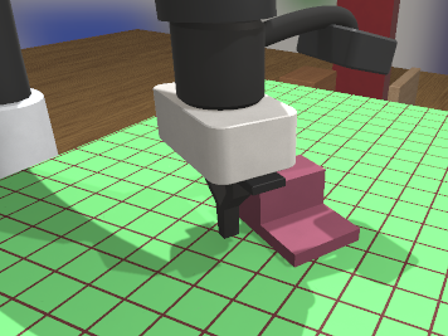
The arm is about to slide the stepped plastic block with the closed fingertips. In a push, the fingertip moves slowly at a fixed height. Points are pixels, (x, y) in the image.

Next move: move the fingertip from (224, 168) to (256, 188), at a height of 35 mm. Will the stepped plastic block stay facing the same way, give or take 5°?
No.
